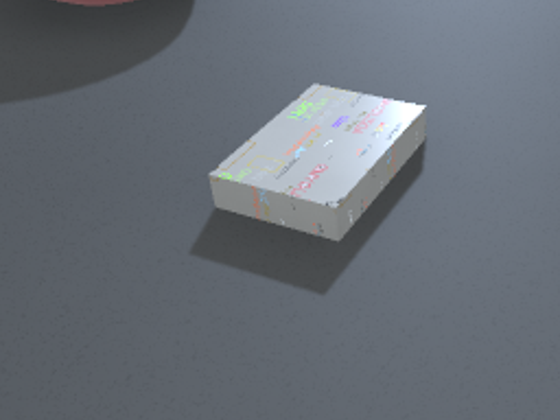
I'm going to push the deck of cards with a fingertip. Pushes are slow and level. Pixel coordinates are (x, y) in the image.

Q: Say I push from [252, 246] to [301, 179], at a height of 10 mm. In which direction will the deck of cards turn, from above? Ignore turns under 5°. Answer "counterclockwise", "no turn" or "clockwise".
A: no turn
